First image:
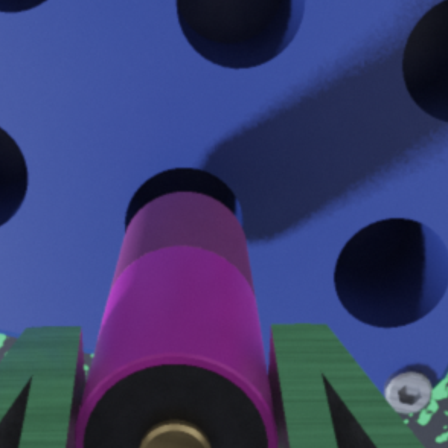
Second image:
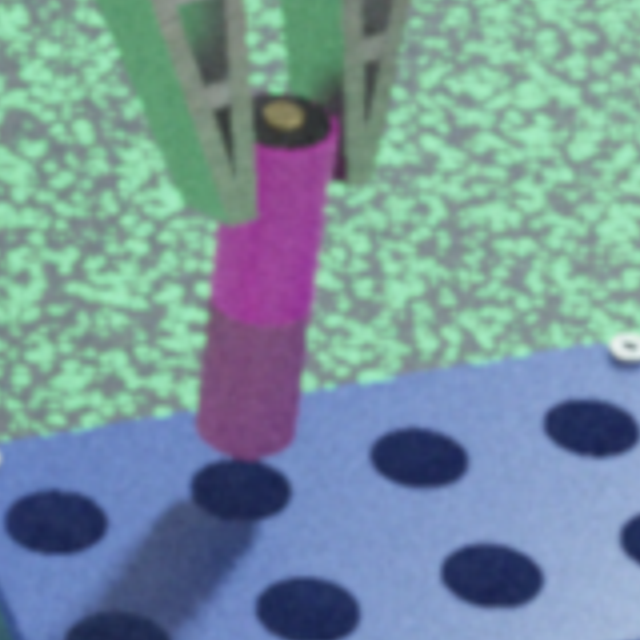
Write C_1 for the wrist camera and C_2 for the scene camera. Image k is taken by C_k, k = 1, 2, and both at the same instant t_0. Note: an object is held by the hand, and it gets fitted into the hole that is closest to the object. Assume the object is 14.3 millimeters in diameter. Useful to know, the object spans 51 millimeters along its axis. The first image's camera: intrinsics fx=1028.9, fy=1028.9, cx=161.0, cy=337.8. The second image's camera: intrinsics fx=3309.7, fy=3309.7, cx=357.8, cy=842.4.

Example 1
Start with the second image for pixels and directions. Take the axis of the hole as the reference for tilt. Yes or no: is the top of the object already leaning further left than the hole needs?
no
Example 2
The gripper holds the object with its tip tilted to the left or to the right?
The tip is tilted to the left.
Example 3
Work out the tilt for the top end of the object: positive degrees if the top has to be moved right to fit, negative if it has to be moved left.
-2°
